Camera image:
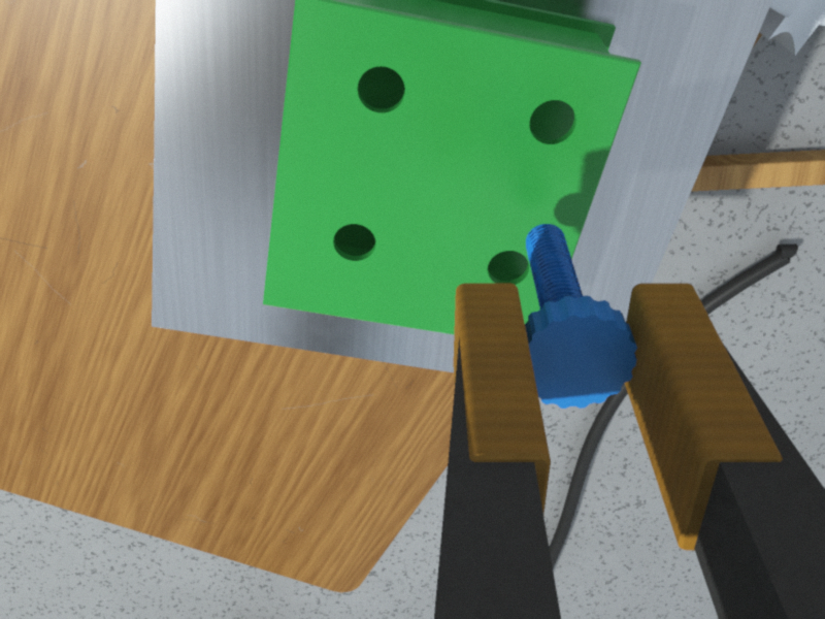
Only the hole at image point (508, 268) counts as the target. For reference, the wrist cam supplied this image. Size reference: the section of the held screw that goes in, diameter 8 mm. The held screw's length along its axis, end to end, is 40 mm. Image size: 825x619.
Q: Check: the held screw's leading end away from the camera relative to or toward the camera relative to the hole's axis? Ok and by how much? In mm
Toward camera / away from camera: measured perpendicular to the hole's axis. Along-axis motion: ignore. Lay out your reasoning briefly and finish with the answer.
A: Tip at [544, 239], hole at [508, 268]
Gap along the axis ≈ 10.8 mm
Pushed straight in, it lands at [538, 214]
Its miss has a component of 45.8 px toward the camera
Scale that way ≈ 3.98 px/mm
Offset = 45.8 / 3.98 = 11.5 mm
So: toward, 11.5 mm

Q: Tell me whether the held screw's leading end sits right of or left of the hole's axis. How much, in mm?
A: right, 8.7 mm
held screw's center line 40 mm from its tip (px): [577, 363]
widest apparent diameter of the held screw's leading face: 39 px
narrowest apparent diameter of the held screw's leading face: 33 px
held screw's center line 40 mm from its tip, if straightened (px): [577, 363]
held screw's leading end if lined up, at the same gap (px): [513, 295]
